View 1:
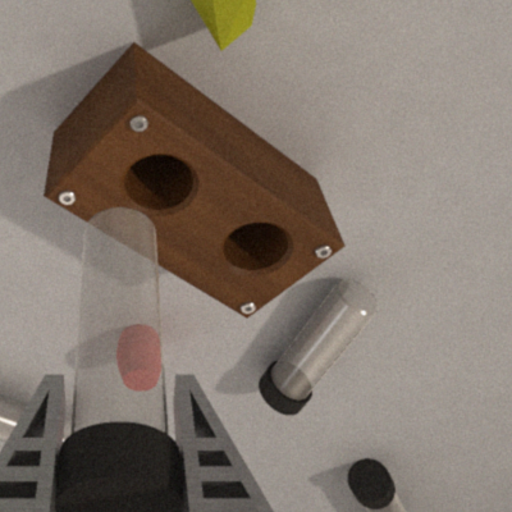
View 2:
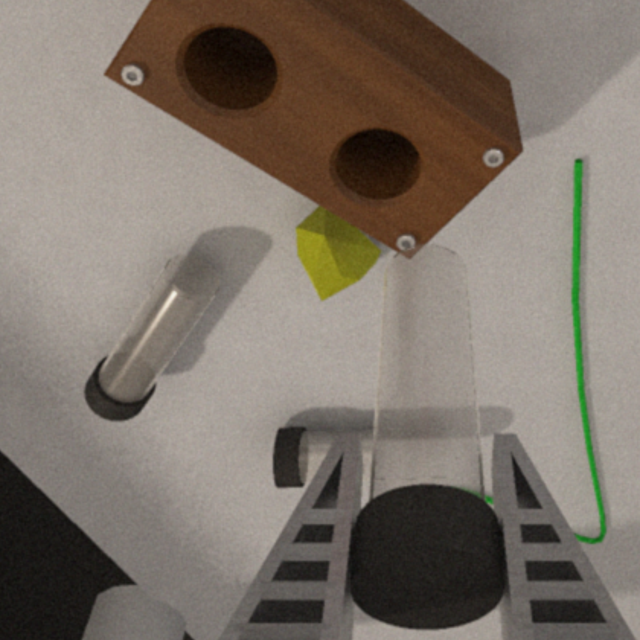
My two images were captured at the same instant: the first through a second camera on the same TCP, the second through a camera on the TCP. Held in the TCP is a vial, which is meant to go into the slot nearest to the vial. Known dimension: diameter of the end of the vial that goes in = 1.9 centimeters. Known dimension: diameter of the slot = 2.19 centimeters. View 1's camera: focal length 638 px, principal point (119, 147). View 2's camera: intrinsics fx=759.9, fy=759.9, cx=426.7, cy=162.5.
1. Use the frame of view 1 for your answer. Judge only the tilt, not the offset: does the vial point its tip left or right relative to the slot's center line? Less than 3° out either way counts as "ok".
ok
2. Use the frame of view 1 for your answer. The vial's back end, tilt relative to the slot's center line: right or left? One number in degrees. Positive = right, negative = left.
0
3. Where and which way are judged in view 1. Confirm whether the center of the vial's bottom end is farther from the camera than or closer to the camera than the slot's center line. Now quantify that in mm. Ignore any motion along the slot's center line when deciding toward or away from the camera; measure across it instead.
closer, 8.7 mm
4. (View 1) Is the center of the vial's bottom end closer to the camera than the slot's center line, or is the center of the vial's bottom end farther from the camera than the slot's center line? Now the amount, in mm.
closer, 8.7 mm
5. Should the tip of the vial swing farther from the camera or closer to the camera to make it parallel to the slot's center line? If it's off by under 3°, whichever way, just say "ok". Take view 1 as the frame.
ok
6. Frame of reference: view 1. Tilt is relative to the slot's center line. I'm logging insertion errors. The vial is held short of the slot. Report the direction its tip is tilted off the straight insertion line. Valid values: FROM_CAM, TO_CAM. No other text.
TO_CAM
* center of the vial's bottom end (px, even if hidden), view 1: (120, 231)
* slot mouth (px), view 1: (159, 186)
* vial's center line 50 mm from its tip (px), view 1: (119, 402)
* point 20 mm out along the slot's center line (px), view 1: (162, 228)
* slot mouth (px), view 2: (378, 168)
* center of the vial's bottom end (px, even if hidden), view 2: (426, 274)
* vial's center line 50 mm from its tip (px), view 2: (427, 468)
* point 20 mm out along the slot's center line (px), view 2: (373, 217)
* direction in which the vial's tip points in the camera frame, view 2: [0.00, -0.54, 0.84]
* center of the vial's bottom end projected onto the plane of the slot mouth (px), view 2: (426, 194)
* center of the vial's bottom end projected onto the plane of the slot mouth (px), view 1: (119, 165)
